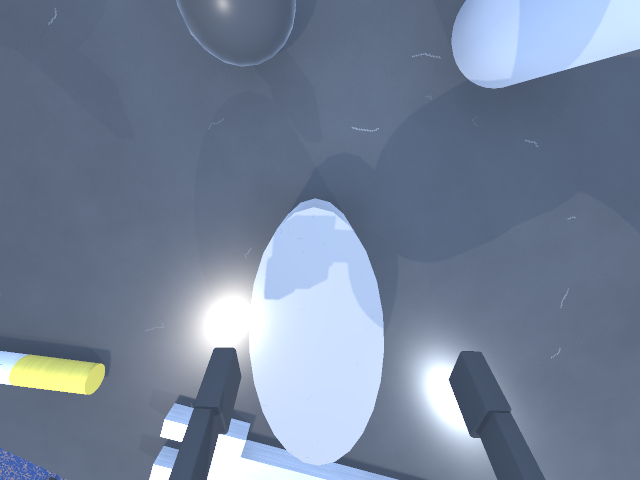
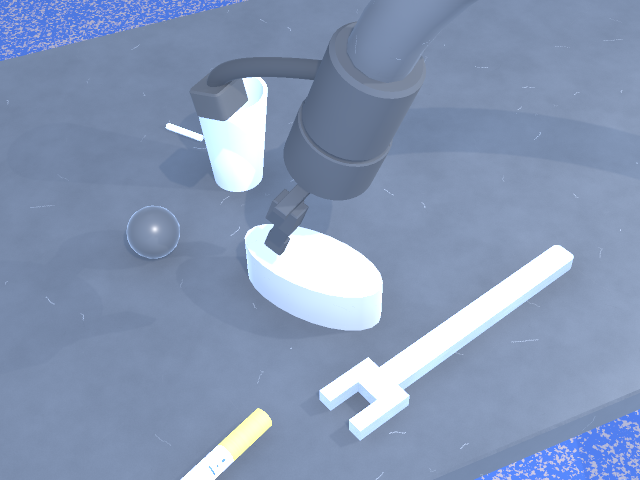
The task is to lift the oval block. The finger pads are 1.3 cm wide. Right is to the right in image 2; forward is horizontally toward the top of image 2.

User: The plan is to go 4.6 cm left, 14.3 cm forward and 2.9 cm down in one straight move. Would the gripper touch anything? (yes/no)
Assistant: yes
